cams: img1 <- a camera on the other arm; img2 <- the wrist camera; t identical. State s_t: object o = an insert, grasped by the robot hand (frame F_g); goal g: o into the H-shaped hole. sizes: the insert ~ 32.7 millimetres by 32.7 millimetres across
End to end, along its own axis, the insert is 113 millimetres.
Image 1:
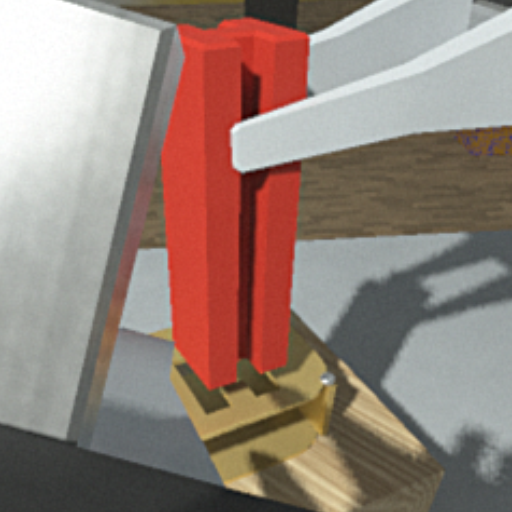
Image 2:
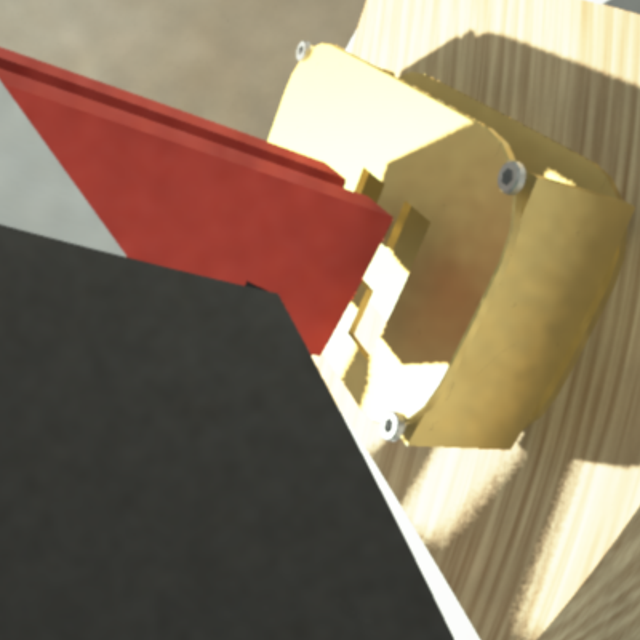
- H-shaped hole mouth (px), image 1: (225, 375)
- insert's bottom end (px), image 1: (228, 357)
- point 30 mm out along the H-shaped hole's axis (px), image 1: (226, 315)
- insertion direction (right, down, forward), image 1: [0.00, 0.73, 0.68]
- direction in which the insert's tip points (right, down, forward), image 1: [0.02, 0.79, 0.61]
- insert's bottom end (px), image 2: (328, 255)
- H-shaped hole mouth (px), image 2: (366, 259)
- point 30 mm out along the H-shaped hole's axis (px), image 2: (250, 234)
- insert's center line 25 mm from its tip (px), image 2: (232, 226)
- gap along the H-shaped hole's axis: 10 mm
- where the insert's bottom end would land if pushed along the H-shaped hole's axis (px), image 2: (366, 263)
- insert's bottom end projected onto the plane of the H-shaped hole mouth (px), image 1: (227, 376)
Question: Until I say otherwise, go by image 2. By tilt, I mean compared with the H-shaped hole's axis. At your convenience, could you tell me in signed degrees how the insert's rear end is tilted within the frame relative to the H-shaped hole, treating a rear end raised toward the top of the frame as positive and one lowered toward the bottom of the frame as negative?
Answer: +4°
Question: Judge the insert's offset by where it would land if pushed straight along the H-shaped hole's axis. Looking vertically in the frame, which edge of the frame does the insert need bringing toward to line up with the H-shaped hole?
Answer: The top edge
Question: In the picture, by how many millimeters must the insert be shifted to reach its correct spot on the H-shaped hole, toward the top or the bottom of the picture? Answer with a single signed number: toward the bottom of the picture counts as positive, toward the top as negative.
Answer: -1 mm
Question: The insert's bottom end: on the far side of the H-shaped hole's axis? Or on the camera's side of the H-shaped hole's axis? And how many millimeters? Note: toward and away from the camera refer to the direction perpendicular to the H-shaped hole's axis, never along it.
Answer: 0 mm
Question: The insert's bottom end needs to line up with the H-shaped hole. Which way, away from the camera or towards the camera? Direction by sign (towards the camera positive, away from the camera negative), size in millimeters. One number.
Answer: 0
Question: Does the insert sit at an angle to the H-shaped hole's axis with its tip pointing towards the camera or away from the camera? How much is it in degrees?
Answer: 3° away
